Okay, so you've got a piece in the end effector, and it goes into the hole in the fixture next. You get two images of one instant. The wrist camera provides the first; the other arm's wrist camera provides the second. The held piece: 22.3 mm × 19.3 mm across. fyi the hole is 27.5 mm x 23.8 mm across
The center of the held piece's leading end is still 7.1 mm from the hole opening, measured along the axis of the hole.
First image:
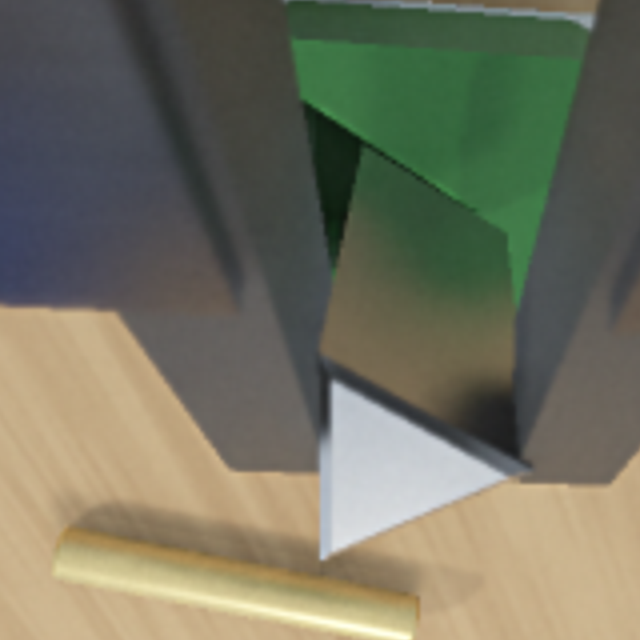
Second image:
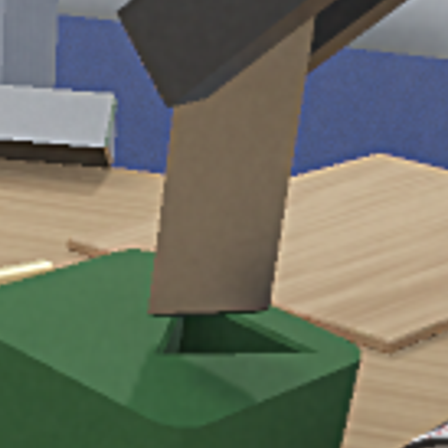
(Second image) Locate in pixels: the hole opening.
[219, 331]

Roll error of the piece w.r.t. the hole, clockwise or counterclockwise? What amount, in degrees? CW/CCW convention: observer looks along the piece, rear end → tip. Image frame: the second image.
1.3° counterclockwise

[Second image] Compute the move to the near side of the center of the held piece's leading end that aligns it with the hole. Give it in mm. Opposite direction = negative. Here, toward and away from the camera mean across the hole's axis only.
-6.5

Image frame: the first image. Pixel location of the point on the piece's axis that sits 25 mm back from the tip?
[404, 304]

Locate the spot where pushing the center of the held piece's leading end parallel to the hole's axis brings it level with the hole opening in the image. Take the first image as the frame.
[412, 208]

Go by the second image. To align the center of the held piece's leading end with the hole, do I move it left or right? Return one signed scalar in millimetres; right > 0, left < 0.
+5.2

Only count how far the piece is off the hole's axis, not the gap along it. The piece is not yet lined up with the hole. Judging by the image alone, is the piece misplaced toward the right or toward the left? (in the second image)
Toward the left

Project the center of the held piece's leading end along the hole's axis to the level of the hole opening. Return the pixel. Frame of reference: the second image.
[187, 340]

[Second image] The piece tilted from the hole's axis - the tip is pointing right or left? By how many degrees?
2.1° right

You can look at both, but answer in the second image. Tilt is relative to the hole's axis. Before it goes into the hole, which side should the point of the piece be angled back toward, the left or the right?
It should be angled back toward the left.

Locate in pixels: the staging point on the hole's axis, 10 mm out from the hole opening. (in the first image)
[347, 224]

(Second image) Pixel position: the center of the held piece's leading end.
[194, 303]

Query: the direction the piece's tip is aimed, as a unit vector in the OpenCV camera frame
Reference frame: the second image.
[-0.11, 0.90, 0.42]

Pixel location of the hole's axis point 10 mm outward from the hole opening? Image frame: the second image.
[229, 279]

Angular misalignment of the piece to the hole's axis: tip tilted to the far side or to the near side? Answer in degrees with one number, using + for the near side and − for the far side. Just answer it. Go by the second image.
+1.2

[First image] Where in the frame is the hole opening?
[353, 201]

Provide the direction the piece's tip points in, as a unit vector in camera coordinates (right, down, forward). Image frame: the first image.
[0.01, -0.49, 0.87]

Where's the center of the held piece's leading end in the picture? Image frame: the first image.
[410, 225]

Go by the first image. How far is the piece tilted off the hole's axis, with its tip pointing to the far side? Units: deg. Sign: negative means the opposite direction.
-2.4
